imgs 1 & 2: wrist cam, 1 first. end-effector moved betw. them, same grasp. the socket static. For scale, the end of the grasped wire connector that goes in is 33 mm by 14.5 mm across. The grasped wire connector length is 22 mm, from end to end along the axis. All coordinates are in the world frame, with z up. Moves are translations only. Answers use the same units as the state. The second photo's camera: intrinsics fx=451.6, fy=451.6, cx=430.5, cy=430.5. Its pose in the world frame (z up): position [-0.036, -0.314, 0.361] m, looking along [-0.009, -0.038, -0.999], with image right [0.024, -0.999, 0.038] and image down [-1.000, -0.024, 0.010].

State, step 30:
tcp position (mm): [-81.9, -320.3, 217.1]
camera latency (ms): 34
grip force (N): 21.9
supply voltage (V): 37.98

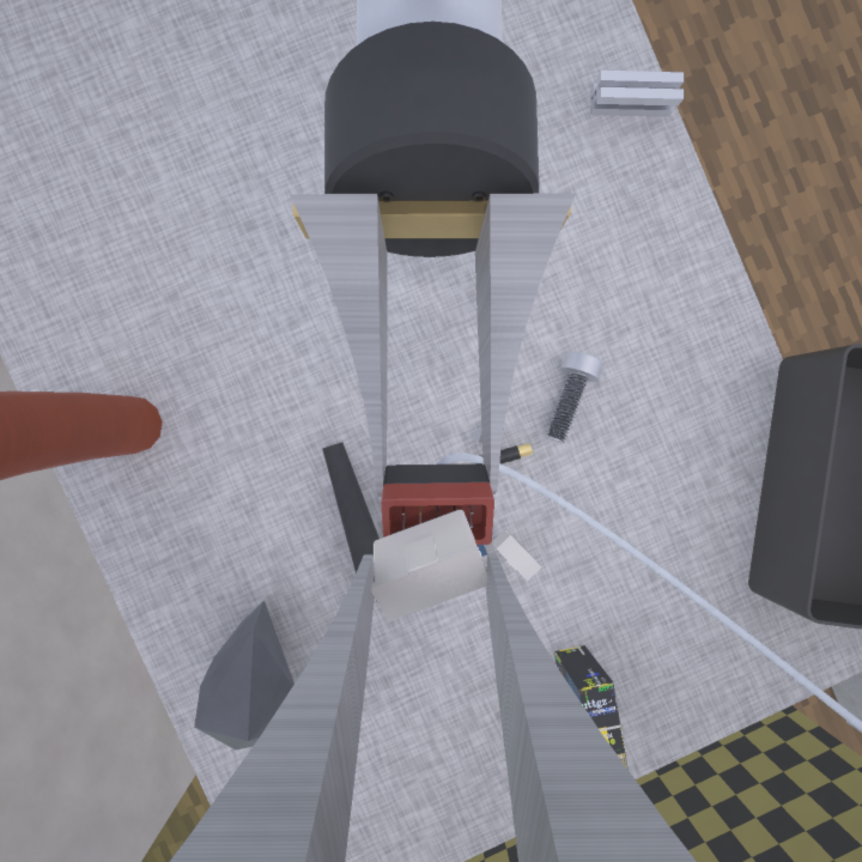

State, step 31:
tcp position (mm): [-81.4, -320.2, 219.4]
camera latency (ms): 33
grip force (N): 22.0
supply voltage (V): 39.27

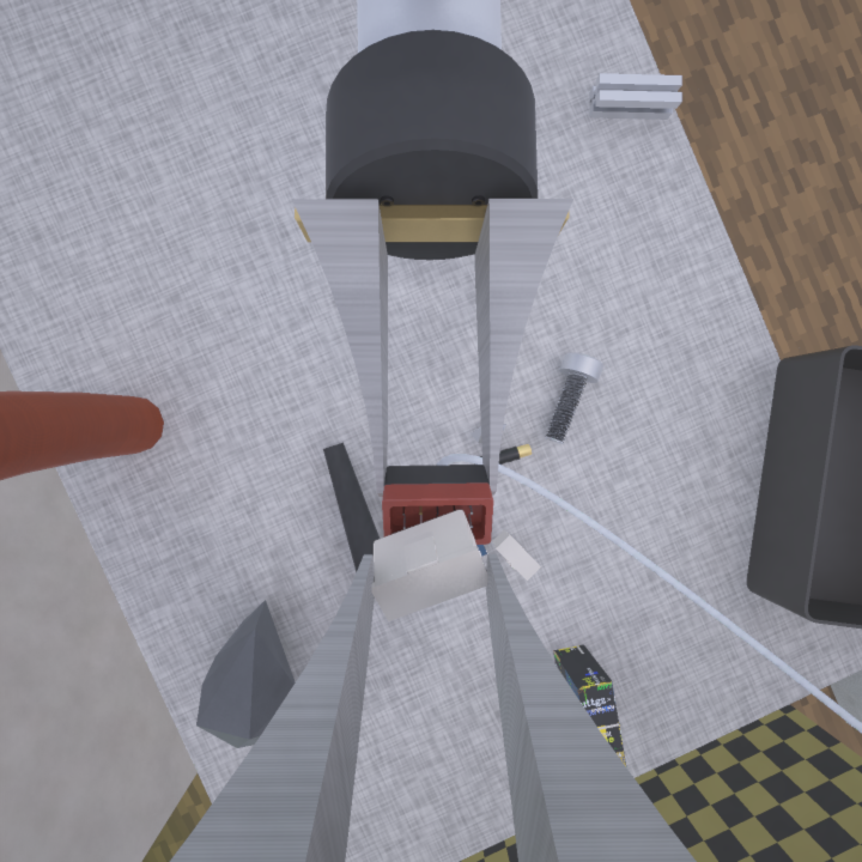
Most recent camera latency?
33 ms

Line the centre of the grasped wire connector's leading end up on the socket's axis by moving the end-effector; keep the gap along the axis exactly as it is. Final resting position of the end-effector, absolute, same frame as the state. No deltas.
[-77.2, -324.9, 221.3]
